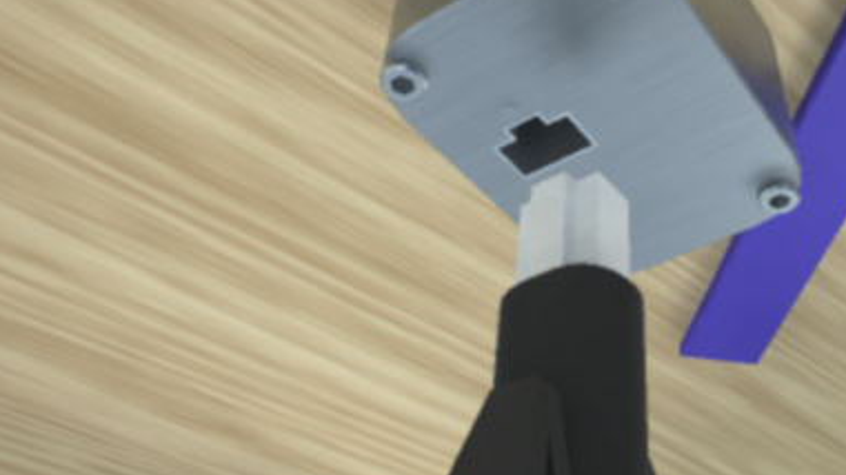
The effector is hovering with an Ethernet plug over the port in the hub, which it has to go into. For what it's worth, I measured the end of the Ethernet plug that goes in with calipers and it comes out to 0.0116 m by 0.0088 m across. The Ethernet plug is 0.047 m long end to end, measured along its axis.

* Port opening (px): (545, 146)
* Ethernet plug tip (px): (574, 202)
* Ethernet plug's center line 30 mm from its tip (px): (568, 419)
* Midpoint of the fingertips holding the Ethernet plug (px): (574, 425)
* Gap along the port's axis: 16.8 mm
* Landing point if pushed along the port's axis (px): (574, 110)

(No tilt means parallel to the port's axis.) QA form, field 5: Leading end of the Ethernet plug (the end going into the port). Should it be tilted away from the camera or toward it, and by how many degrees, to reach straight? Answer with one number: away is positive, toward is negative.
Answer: 2°

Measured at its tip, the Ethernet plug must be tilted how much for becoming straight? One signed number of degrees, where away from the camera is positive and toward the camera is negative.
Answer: +2°

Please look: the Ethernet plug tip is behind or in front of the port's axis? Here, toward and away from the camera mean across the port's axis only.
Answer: In front

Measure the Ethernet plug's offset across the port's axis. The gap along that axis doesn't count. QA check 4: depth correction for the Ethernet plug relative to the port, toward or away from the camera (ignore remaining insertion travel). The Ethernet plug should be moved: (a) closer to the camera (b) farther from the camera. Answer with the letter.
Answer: b
